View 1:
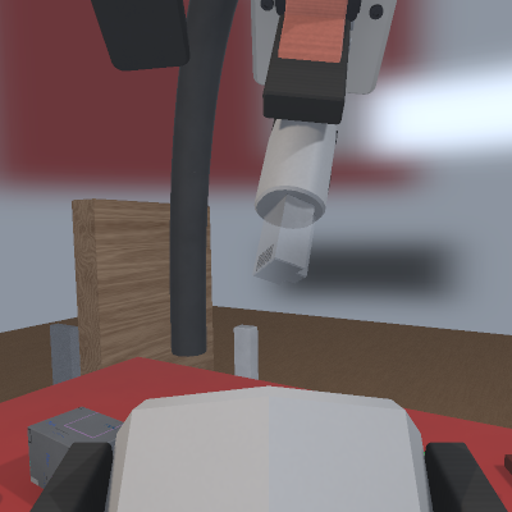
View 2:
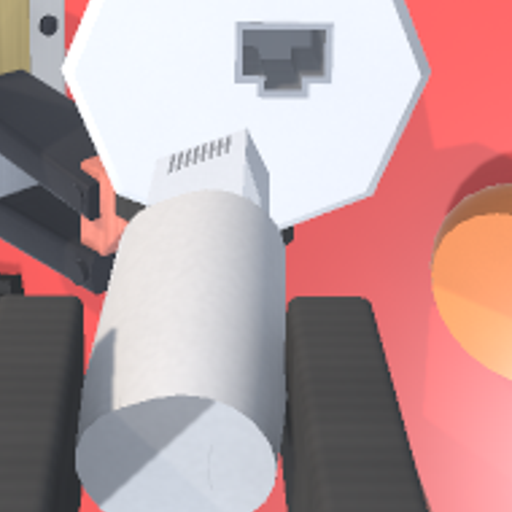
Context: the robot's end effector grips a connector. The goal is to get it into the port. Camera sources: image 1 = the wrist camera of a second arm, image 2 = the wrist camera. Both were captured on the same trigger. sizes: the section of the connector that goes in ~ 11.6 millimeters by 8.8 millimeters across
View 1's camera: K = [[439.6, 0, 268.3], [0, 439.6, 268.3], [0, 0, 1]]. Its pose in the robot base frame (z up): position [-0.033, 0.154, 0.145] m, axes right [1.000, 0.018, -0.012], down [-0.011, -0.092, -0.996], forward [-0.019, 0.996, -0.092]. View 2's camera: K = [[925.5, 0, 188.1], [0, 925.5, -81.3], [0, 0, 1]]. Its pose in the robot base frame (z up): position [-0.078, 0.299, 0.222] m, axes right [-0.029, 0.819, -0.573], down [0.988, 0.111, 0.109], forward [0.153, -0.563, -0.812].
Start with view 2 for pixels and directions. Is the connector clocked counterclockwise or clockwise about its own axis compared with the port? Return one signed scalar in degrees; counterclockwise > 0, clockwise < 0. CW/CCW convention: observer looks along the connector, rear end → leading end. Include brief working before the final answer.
Across its leading end, its midline runs from [168, 181] to [258, 150]
Matched to the port, that would run from [163, 163] to [262, 168]
So it's rolled about 25° counterclockwise
Answer: +25

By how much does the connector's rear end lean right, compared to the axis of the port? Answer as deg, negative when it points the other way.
-7

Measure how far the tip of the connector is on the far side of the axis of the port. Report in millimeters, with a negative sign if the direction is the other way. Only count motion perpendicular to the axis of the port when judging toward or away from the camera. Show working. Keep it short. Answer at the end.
View 2: leading end at [213, 166], port at [283, 53]
View 1: leading end at [277, 272], port at [251, 428]
Let g be the gap along the axis, d the offset away from view 2's camera, and s the offset to the right in view 2
s ≈ -11.8 mm
In view 2 it looks 9.8 mm out along the axis: 0.31 g + 0.94 d + 0.13 s = 9.8
In view 1 it looks 29.8 mm out along the axis: 0.99 g - 0.03 d - 0.17 s = 29.8
Solving: g = 28.2 mm, d = 2.8 mm
Answer: +2.8

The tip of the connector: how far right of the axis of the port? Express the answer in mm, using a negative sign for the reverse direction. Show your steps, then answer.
Leading end at [213, 166], port at [283, 53]
Gap along the axis ≈ 28.3 mm
Pushed straight in, it lands at [208, 85]
Its miss has a component of 80.7 px left
Scale that way ≈ 6.82 px/mm
Offset = 80.7 / 6.82 = 11.8 mm
Answer: -11.8

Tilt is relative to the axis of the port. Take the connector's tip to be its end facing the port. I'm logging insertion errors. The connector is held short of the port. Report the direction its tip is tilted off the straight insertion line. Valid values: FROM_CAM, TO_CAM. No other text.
TO_CAM

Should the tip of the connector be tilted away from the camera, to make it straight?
Yes

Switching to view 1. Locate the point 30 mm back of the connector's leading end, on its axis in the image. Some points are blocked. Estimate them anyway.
[299, 155]

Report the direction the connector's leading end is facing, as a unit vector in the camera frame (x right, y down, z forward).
[-0.18, 0.90, -0.40]

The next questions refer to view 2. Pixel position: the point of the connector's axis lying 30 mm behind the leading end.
[187, 365]

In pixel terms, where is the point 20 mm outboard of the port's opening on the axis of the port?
[300, 100]

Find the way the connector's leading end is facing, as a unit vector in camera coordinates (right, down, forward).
[0.10, -0.32, 0.94]

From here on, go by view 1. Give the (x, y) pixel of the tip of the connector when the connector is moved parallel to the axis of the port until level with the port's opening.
[278, 416]
